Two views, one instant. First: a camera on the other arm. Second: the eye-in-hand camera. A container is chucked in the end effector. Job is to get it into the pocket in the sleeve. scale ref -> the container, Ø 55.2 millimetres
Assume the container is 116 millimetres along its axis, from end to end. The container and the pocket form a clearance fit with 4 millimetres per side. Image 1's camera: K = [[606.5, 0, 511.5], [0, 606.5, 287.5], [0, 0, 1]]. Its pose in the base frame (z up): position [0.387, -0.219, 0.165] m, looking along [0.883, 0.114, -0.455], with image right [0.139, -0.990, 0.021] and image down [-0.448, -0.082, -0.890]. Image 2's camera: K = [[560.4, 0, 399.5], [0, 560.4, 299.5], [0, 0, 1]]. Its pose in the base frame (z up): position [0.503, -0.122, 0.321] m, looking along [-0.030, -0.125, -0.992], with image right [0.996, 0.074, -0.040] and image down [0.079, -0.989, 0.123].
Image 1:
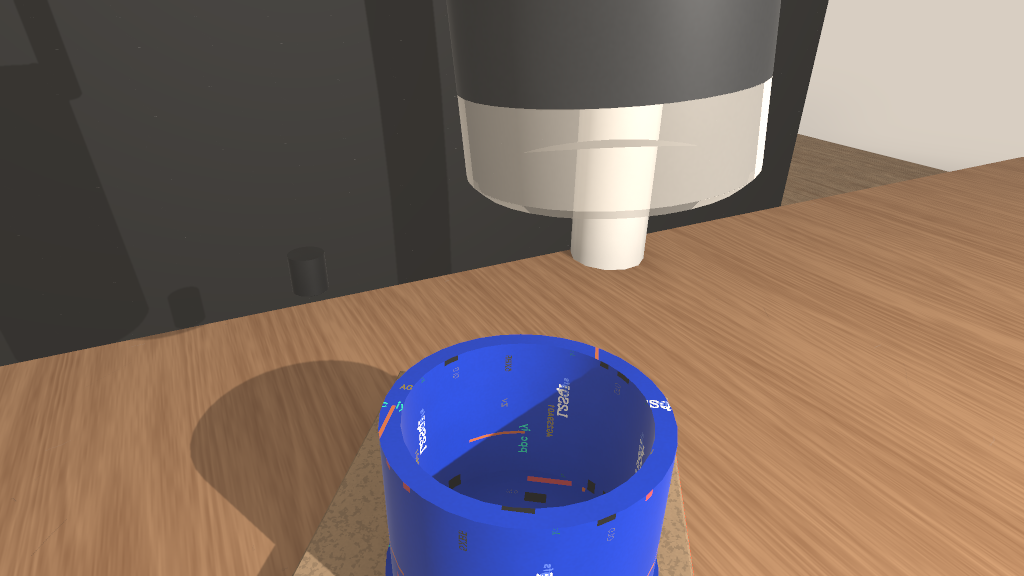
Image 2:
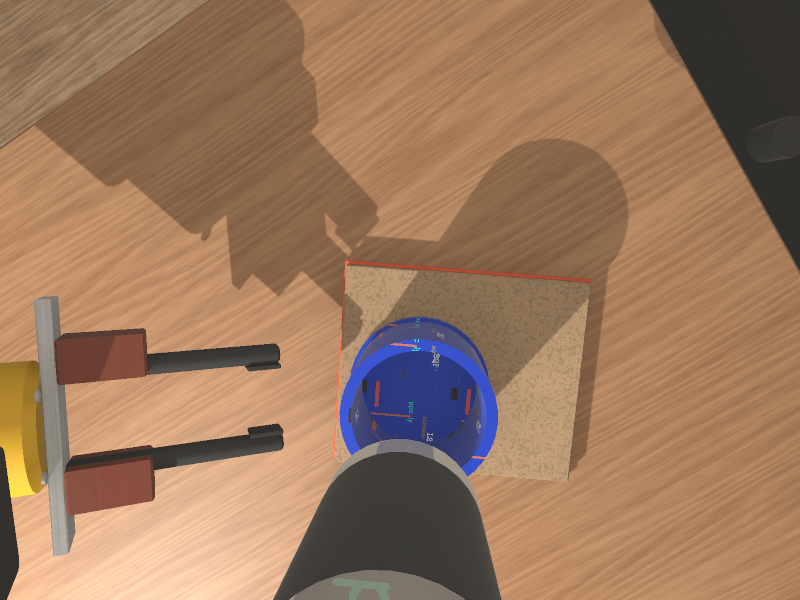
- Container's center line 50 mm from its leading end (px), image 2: (392, 590)
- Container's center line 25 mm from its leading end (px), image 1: (608, 33)
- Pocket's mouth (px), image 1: (527, 410)
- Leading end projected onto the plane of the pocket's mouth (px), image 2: (406, 446)
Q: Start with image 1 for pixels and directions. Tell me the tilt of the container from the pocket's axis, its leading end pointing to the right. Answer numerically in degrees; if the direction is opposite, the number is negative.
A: +6
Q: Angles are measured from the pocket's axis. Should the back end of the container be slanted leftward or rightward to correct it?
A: It should be slanted rightward.
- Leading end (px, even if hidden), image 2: (400, 514)
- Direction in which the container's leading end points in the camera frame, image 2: [0.04, -0.02, 1.00]
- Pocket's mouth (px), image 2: (418, 417)
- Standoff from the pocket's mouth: 64 mm
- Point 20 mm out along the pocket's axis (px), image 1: (530, 343)
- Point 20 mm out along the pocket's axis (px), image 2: (418, 432)
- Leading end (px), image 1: (608, 171)
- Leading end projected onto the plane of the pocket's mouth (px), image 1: (584, 429)
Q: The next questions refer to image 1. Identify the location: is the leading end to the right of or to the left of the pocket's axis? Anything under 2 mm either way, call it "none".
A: Right
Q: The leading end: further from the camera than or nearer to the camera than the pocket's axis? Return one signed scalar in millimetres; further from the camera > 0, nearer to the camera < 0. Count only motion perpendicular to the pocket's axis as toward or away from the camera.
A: -5
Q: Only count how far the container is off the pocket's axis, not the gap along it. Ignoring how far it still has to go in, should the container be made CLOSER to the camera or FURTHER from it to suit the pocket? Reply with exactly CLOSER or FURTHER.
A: FURTHER
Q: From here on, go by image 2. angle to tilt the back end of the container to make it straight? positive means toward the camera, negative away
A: -6°
